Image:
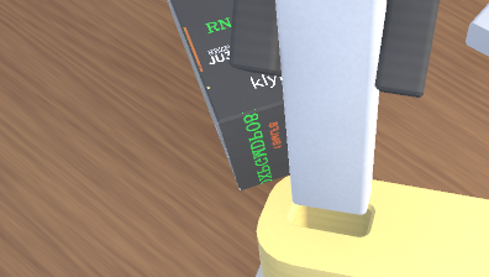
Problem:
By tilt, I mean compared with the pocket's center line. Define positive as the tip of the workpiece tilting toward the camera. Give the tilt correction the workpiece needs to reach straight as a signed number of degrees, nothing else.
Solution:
2

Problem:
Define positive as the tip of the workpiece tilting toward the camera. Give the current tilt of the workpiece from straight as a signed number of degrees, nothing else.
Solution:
-2

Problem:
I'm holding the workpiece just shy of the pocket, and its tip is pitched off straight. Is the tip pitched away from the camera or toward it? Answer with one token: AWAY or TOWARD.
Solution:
AWAY
